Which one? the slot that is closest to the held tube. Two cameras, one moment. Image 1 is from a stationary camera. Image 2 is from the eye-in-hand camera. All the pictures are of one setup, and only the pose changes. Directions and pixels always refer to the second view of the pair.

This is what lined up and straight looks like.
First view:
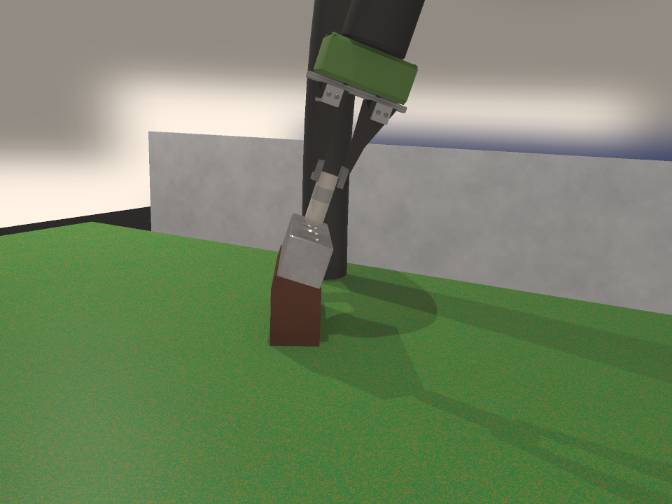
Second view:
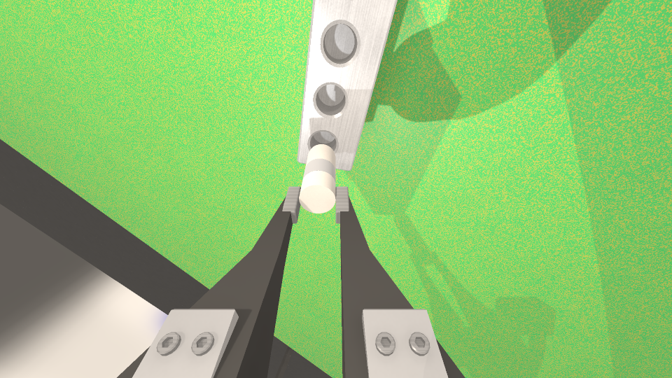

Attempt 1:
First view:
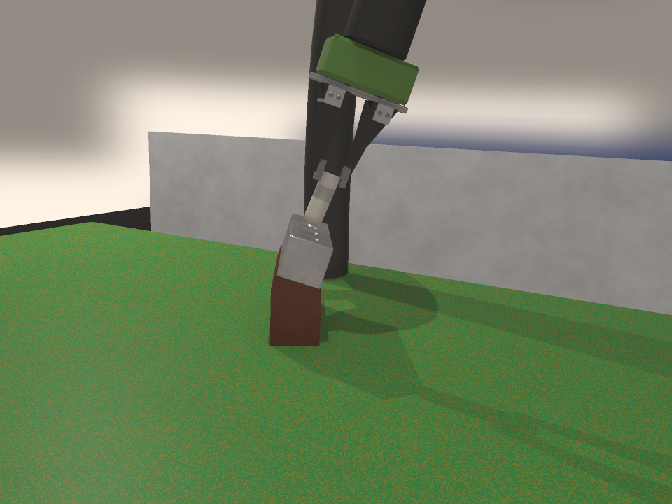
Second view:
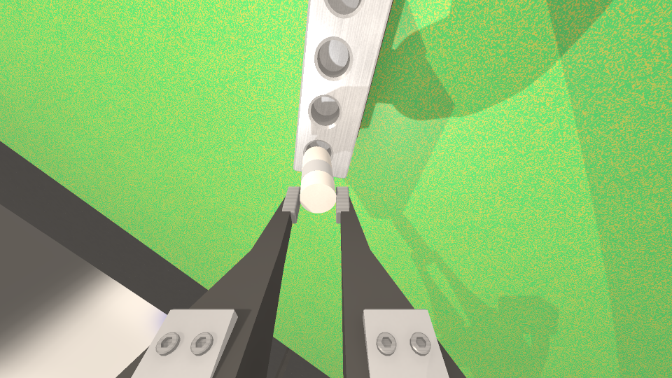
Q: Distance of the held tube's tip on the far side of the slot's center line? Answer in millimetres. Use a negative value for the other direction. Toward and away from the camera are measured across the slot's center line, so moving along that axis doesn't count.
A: -5.6
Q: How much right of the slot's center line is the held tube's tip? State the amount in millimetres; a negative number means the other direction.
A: -1.2
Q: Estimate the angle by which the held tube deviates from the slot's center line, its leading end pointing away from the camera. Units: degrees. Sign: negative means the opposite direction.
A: 3
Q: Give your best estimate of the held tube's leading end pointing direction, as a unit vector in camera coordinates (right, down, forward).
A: [-0.09, -0.55, 0.83]
